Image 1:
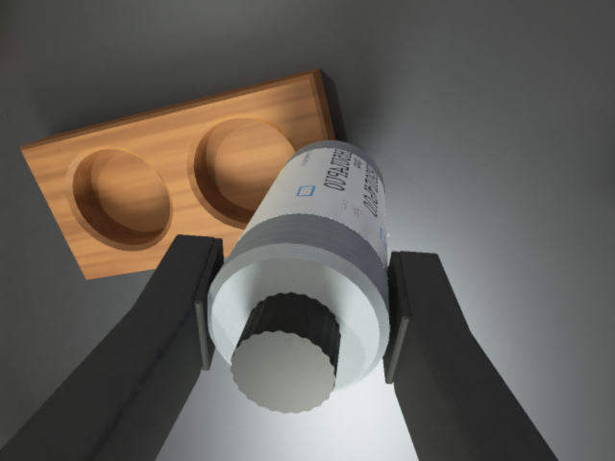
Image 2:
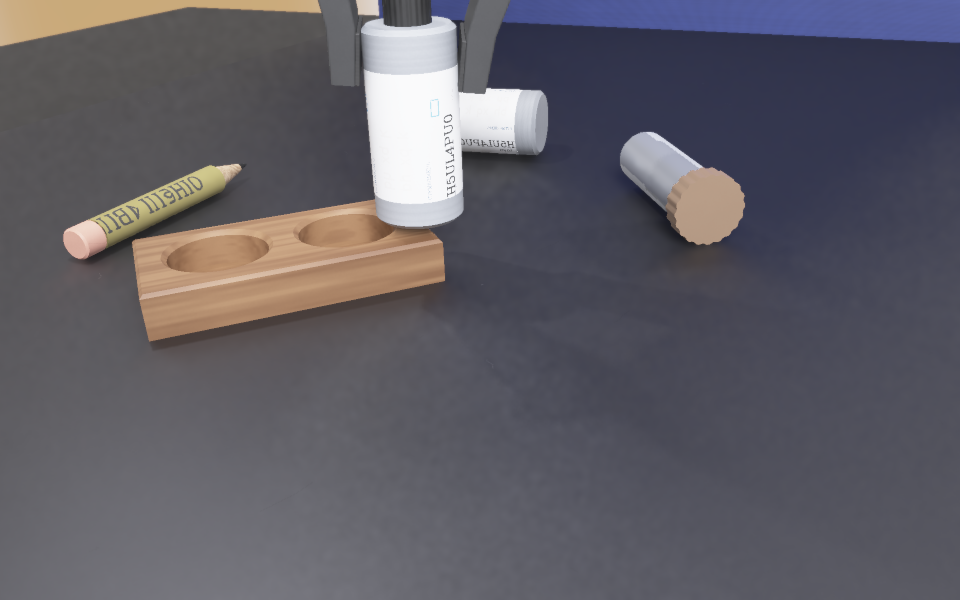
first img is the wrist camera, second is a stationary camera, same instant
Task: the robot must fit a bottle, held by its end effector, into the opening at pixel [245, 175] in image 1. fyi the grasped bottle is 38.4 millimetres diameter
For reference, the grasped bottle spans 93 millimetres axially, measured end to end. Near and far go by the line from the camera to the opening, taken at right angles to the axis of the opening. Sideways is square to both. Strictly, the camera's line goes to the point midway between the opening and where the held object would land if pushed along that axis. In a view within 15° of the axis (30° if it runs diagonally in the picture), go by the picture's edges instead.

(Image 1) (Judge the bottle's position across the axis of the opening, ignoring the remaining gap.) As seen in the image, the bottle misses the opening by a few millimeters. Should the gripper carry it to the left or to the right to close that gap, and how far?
To the left, 30.5 mm

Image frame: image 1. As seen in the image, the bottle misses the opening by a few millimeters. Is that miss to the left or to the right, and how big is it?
To the right, 30.5 mm
